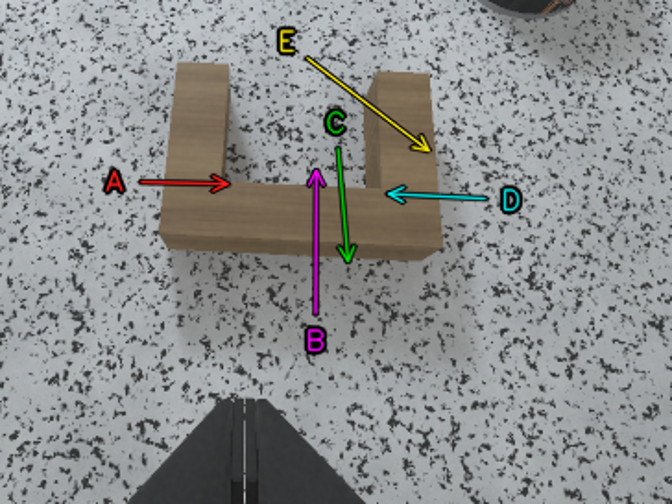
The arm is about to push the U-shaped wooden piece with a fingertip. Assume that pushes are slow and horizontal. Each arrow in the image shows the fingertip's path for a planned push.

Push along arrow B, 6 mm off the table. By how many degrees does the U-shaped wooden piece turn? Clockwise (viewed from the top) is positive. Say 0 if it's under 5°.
-16
